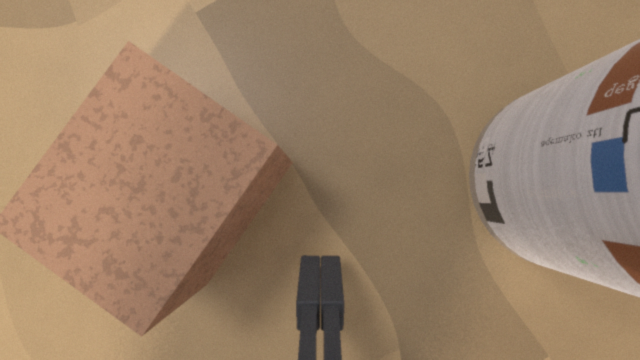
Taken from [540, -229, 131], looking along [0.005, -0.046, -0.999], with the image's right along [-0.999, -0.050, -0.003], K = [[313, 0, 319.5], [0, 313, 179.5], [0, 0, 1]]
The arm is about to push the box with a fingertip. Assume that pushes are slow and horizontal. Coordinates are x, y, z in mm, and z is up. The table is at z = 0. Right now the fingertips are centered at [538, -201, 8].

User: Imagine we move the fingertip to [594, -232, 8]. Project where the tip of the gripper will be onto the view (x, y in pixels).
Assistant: [182, 181]

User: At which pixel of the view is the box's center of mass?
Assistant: [175, 187]

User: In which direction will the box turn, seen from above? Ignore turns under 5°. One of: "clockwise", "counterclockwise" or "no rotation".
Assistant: no rotation

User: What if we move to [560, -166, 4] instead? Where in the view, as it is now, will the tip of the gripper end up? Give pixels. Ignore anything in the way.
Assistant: [262, 352]

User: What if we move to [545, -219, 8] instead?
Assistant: [305, 220]
